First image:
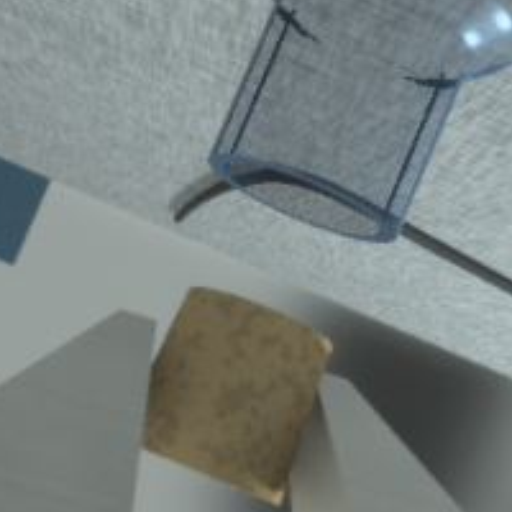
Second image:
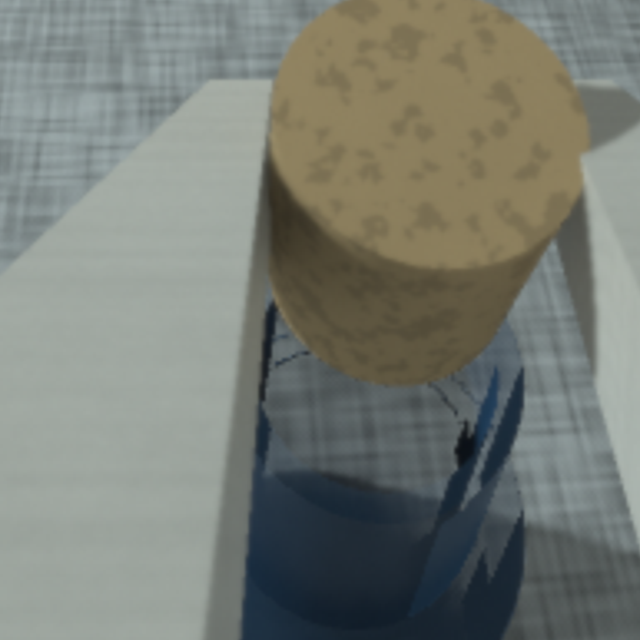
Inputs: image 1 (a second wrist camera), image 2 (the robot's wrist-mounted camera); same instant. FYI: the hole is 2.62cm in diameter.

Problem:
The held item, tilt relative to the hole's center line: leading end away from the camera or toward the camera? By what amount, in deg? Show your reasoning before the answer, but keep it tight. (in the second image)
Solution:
Leading end at [389, 258]
20 mm back along its center line: [421, 148]
If it were straight, that would be at [419, 129]
The difference has a component of 16.8 px toward the camera
At about 9.36 px/mm, that's 16.8 / 9.36 = 1.8 mm
Its rear end leans asin(1.8 / 20) = 5° that way, so its leading end points away from the camera
Answer: Away, 5 degrees
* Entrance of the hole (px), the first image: [301, 200]
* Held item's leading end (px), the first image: [259, 319]
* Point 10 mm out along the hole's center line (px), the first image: [276, 259]
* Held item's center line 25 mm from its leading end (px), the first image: [198, 469]
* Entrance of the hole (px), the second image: [377, 362]
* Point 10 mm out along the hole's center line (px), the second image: [389, 311]
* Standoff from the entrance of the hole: 19.6 mm
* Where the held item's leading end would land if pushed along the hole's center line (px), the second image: [365, 362]
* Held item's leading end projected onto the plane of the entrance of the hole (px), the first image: [308, 203]

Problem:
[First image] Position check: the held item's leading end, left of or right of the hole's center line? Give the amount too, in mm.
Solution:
Right, 1.3 mm

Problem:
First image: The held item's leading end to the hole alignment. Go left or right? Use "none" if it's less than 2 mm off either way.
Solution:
none
